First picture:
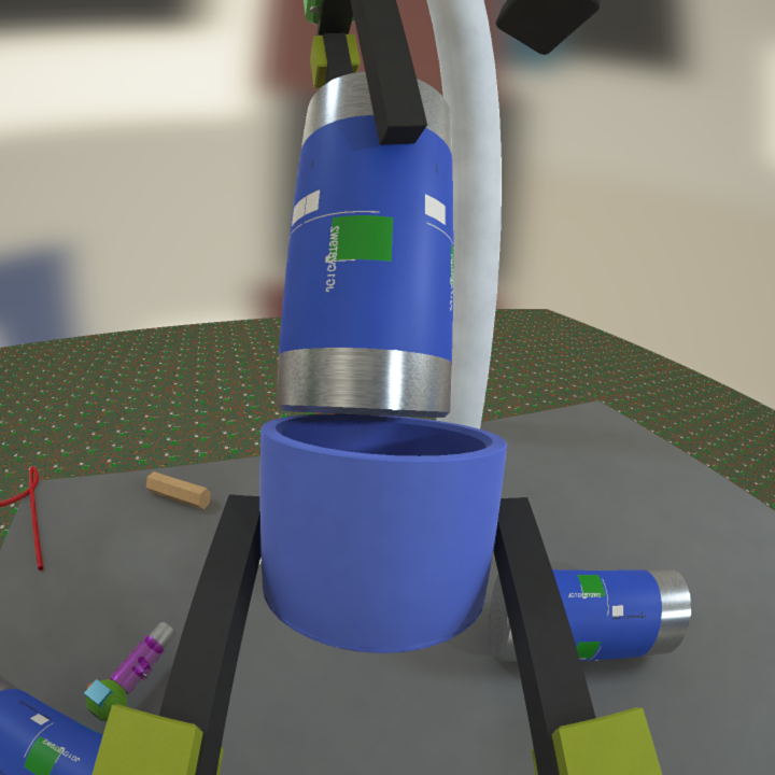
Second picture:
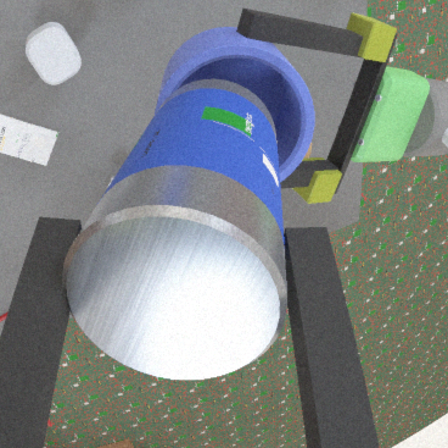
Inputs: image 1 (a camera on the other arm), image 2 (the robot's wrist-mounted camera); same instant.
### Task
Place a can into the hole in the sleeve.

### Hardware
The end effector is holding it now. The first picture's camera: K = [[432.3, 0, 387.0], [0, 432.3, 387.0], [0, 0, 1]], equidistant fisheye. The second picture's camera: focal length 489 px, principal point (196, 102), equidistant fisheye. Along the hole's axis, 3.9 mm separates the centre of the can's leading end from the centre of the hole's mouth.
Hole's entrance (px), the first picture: (384, 431)
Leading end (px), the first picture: (362, 414)
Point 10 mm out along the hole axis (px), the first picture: (386, 401)
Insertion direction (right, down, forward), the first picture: [-0.07, 1.00, 0.07]
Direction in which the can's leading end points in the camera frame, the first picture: [-0.04, 1.00, -0.06]
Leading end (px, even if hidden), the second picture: (213, 138)
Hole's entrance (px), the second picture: (235, 125)
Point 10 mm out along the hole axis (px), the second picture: (237, 132)
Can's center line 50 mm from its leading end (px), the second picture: (202, 182)
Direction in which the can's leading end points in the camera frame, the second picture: [0.12, -0.29, 0.95]
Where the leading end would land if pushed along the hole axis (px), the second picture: (213, 135)
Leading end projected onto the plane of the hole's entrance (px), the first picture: (362, 425)
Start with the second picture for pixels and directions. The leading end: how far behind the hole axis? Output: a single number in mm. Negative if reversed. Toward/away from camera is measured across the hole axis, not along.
3.3
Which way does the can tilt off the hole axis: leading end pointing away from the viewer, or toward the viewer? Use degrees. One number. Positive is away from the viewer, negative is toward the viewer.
2
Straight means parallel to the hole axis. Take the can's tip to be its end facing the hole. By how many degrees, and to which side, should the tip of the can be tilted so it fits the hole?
7° to the left
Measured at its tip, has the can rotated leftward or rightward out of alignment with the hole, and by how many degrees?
Rightward, 7°
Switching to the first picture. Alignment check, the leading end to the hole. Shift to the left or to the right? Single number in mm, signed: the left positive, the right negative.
-7.8
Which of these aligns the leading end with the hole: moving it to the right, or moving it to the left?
Right
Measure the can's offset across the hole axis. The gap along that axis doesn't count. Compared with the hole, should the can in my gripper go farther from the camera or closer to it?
It should go closer to the camera.
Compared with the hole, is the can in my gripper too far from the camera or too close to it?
It's too far from the camera.
